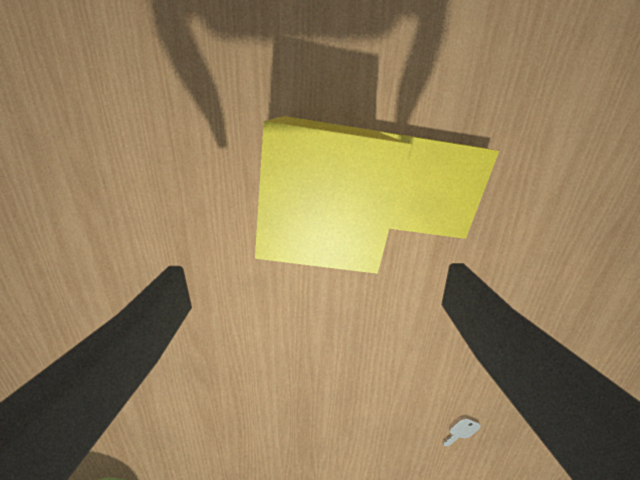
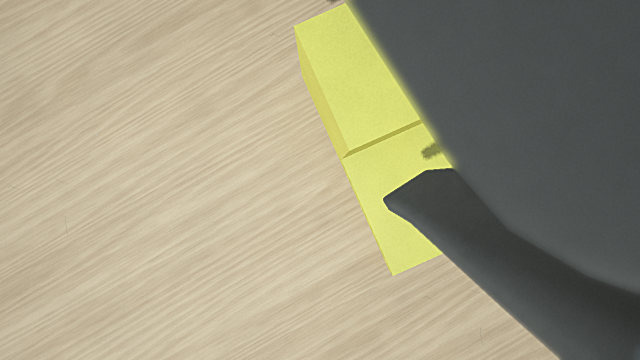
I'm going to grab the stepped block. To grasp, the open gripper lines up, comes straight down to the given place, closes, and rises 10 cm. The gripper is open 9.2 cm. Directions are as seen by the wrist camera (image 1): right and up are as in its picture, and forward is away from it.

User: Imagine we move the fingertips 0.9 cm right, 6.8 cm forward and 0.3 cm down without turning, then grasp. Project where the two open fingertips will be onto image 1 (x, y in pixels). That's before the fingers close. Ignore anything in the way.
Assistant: [254, 274] and [410, 272]

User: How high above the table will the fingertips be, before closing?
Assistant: 3.1 cm

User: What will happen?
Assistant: The fingers miss it, and close on air.
